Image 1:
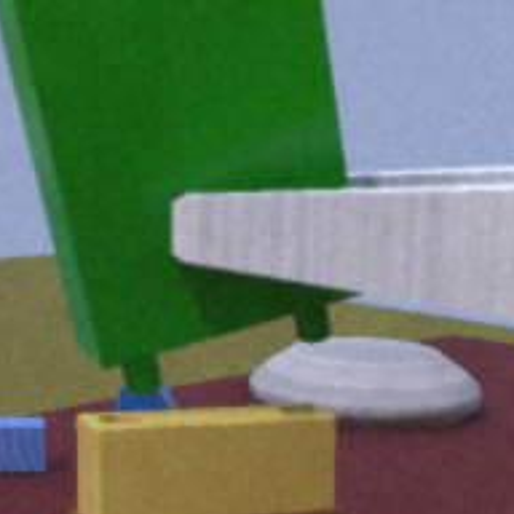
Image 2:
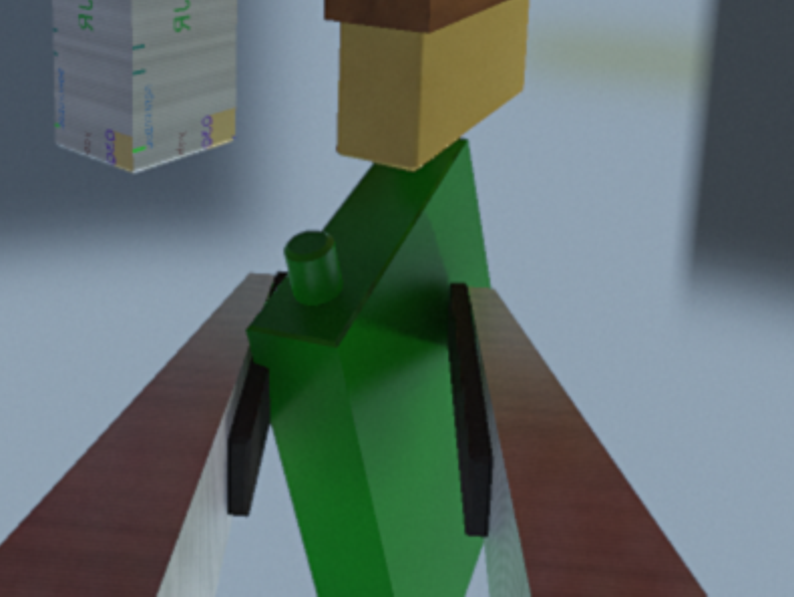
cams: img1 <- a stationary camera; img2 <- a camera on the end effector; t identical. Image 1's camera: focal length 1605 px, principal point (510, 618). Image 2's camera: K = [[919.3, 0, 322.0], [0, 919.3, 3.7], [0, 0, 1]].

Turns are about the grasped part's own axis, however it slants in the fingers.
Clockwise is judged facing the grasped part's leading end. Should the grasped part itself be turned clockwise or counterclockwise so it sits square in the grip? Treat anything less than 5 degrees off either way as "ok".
Counterclockwise
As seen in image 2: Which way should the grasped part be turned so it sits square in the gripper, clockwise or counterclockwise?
Counterclockwise
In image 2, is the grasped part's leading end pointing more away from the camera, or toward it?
Toward
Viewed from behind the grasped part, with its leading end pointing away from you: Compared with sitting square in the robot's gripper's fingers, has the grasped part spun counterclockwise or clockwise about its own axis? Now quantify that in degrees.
Counterclockwise, 22 degrees
